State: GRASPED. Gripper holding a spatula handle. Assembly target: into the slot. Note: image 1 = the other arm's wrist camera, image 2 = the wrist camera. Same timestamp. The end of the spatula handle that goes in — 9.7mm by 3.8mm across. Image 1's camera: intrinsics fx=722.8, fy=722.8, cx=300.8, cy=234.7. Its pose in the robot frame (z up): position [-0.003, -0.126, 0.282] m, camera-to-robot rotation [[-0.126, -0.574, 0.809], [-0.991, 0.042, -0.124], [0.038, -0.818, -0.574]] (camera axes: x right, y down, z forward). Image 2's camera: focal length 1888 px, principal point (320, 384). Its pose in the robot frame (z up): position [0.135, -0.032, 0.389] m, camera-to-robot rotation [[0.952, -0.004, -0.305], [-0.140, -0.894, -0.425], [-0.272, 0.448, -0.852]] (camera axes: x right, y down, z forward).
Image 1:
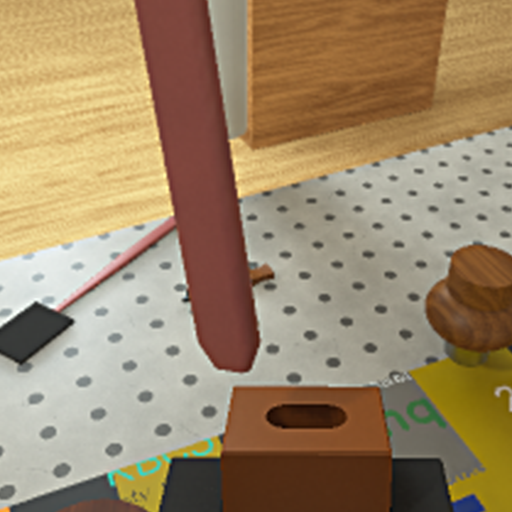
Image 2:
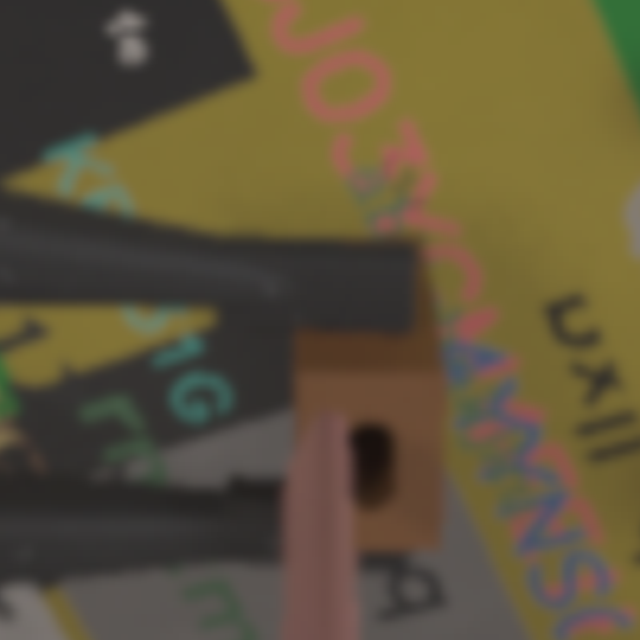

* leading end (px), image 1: (233, 367)
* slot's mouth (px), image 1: (306, 416)
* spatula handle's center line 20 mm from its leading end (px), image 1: (209, 230)
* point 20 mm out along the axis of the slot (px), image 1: (306, 295)
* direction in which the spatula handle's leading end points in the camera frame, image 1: [0.12, 0.94, 0.32]
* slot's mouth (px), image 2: (369, 466)
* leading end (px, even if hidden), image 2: (315, 437)
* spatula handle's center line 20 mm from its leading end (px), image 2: (317, 503)
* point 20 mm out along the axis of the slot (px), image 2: (376, 550)
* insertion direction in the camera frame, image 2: [-0.01, -0.43, 0.90]
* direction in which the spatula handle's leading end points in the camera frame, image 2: [-0.01, -0.32, 0.95]
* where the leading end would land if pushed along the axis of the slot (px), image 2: (314, 391)
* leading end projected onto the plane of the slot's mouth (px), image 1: (235, 441)
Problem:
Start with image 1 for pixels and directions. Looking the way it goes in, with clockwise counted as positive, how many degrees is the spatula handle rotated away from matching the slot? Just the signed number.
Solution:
+28
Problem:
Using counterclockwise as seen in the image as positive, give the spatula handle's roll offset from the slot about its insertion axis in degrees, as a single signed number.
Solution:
-28
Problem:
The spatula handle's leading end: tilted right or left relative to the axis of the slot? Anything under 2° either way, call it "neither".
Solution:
right
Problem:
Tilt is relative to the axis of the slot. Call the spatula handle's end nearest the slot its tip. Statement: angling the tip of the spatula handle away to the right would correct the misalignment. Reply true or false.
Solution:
false
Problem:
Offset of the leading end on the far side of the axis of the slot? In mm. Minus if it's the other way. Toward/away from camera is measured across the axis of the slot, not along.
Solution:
-6.1
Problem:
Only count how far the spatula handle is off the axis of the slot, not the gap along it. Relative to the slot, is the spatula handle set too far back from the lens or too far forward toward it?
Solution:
Too far forward toward the lens, 6.1 mm.
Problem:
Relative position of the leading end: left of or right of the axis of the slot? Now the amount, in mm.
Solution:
10.5 mm left
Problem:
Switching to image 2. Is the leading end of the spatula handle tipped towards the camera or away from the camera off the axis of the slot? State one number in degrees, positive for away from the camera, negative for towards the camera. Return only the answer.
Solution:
7
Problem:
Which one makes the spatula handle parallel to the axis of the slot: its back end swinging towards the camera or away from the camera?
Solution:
away
